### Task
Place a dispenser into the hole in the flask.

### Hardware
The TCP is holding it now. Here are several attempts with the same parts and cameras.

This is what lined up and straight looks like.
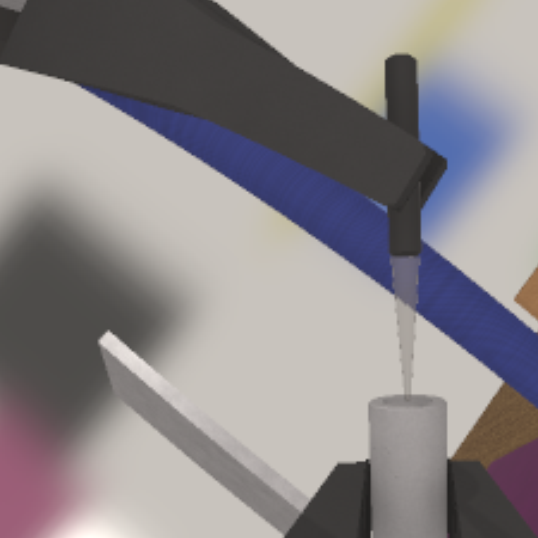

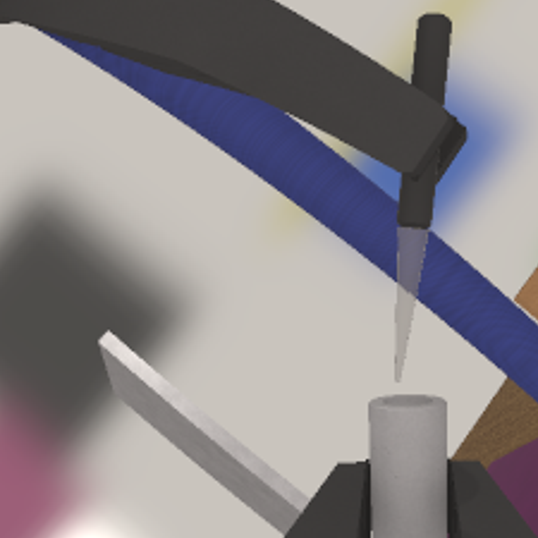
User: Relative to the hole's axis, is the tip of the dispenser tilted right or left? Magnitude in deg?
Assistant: left, 7°
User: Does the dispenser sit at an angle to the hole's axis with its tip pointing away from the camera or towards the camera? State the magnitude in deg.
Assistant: away, 3°
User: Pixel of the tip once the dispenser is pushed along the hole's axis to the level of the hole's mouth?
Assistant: [397, 408]
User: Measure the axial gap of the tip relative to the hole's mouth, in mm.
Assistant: 5.7 mm

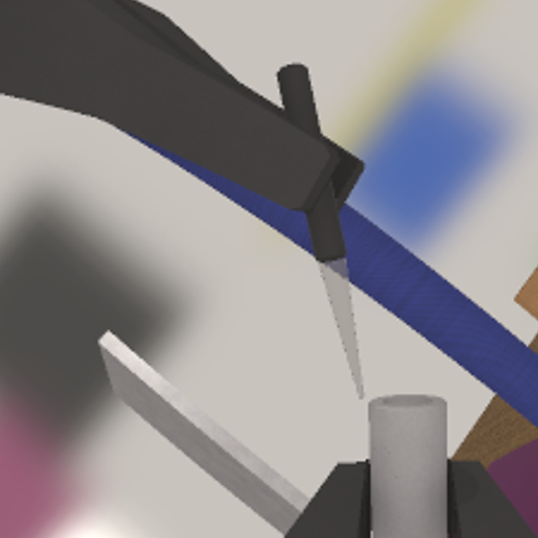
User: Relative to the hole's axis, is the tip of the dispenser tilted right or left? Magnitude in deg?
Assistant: right, 11°
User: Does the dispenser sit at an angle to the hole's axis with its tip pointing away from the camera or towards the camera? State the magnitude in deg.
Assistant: away, 2°
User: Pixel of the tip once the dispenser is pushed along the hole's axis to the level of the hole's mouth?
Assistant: [361, 398]
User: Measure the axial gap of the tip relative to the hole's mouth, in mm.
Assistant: 0.3 mm

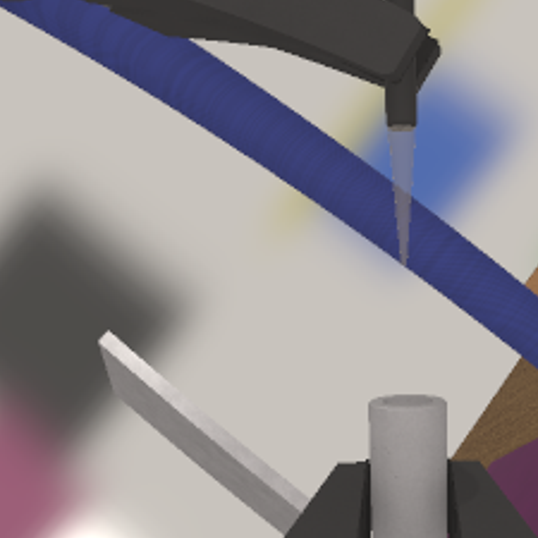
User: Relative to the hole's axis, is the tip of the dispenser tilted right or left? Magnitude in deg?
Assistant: 0°
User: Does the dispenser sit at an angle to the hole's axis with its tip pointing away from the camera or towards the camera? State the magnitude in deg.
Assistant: 0°
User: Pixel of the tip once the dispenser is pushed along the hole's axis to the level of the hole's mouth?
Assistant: [406, 396]
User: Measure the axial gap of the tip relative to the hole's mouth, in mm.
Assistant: 29.1 mm

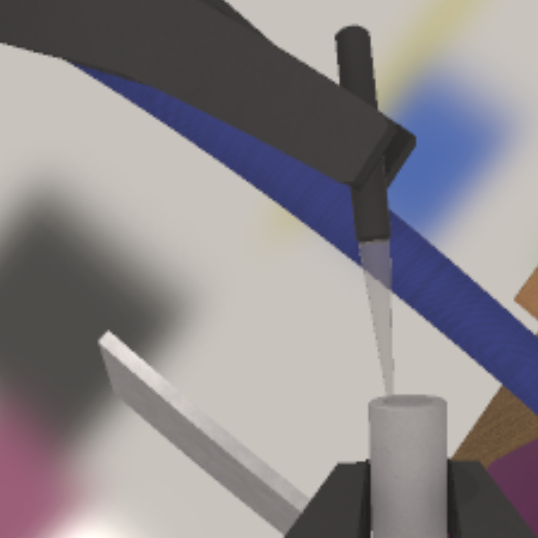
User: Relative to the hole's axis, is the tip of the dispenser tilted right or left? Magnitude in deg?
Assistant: right, 5°
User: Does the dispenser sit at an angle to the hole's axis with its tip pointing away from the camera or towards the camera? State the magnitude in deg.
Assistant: towards, 2°
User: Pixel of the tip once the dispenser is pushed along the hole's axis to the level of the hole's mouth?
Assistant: [390, 414]
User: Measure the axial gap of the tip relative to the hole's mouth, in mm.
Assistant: 2.7 mm

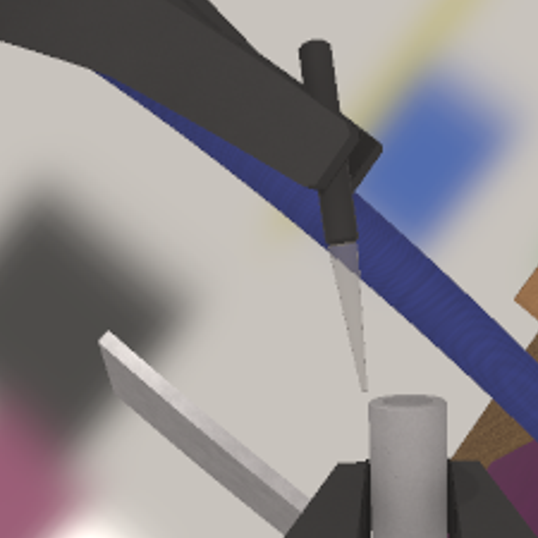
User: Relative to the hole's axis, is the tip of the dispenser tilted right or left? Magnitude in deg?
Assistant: right, 7°
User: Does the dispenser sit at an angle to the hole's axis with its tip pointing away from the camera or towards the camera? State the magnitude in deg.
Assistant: towards, 1°
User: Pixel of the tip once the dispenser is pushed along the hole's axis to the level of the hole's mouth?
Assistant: [364, 406]
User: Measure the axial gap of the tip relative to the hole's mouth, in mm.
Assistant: 3.0 mm
